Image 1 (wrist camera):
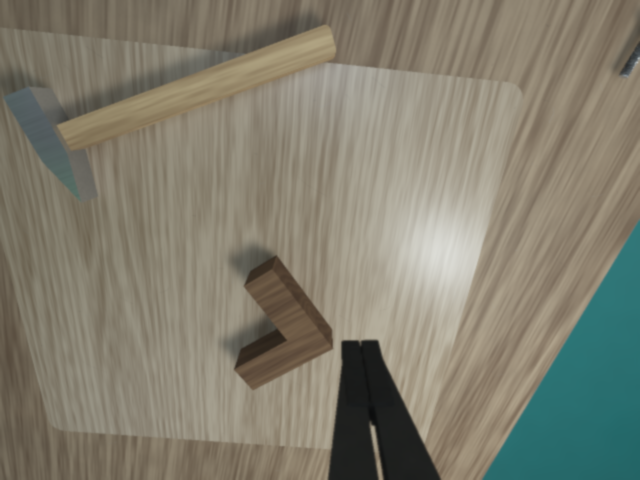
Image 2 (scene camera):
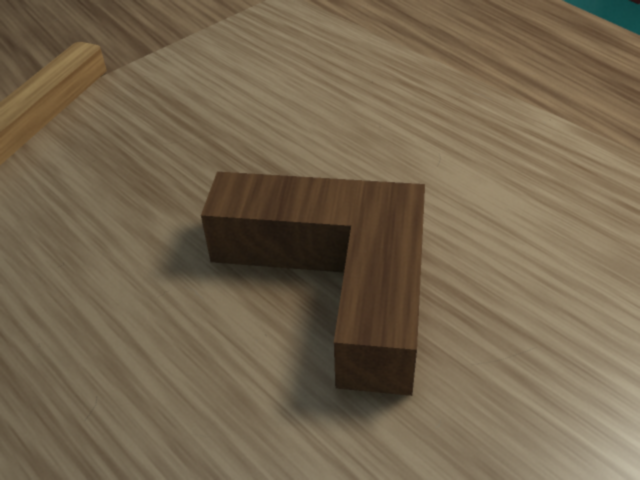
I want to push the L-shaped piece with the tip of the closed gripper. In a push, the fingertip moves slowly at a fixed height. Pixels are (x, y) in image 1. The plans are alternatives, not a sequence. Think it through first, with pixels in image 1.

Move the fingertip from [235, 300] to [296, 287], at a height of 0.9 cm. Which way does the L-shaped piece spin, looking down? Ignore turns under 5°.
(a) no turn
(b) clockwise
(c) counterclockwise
Center of mass: [283, 328]
Looking along the push, its line passes 3.4 cm left of the center of mass.
Pushing on the left turns it clockwise.
Answer: b

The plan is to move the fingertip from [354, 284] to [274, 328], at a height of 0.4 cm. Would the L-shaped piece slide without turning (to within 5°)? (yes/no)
Center of mass: [283, 328]
Looking along the push, its line passes 0.1 cm left of the center of mass.
That leaves almost no lever to turn it.
Answer: yes

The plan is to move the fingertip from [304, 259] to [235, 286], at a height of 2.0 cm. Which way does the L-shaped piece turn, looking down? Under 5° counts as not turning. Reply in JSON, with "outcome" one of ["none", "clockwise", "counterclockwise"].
Center of mass: [283, 328]
Looking along the push, its line passes 5.5 cm right of the center of mass.
Pushing on the right turns it counterclockwise.
Answer: {"outcome": "counterclockwise"}

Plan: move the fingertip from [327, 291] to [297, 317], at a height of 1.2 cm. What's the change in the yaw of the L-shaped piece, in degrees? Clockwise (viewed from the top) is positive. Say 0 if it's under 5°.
Center of mass: [283, 328]
Looking along the push, its line passes 0.1 cm left of the center of mass.
That leaves almost no lever to turn it.
Answer: 0

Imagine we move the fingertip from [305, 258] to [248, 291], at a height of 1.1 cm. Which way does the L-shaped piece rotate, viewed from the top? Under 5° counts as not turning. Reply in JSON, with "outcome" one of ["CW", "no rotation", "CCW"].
Center of mass: [283, 328]
Looking along the push, its line passes 4.4 cm right of the center of mass.
Pushing on the right turns it counterclockwise.
Answer: {"outcome": "CCW"}

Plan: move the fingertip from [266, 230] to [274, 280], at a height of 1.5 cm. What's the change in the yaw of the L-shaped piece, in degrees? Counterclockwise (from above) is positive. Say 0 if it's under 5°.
Center of mass: [283, 328]
Looking along the push, its line passes 0.2 cm right of the center of mass.
That leaves almost no lever to turn it.
Answer: 0

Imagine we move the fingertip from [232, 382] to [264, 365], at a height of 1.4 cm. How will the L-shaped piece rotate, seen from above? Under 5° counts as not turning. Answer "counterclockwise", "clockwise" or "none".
Center of mass: [283, 328]
Looking along the push, its line passes 2.4 cm right of the center of mass.
Pushing on the right turns it counterclockwise.
Answer: counterclockwise

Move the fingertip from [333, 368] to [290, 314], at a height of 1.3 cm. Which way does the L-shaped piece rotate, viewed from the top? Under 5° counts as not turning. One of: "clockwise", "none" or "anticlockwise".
Center of mass: [283, 328]
Looking along the push, its line passes 1.3 cm right of the center of mass.
Pushing on the right turns it counterclockwise.
Answer: anticlockwise
